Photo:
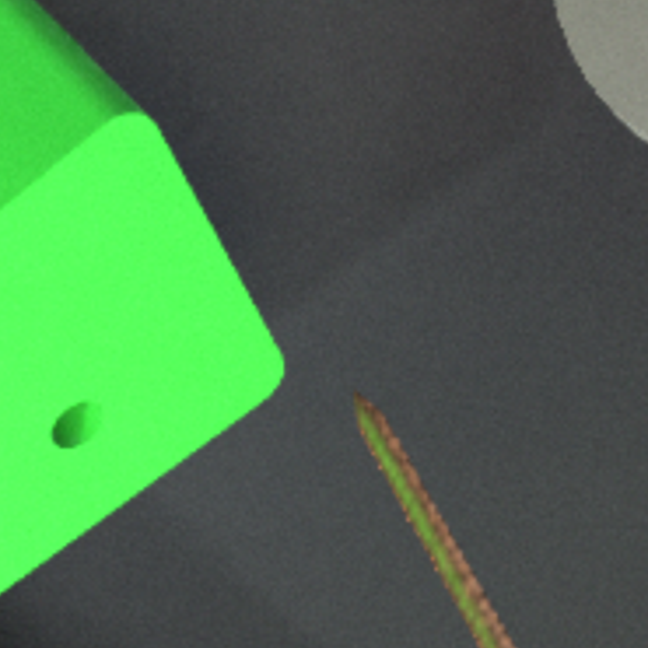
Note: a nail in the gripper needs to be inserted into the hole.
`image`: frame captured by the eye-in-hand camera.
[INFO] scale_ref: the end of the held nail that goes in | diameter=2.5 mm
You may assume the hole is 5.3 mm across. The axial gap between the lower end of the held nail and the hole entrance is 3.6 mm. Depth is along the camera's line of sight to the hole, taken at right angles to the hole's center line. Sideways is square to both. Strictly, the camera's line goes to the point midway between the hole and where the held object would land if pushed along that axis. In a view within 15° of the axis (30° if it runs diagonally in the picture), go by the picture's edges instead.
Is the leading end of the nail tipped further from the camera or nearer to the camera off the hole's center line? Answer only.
nearer
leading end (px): (354, 392)
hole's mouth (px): (77, 425)
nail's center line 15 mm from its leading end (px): (422, 513)
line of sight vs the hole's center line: 48 degrees
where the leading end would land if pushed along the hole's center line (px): (334, 370)
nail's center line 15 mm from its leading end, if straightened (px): (445, 489)
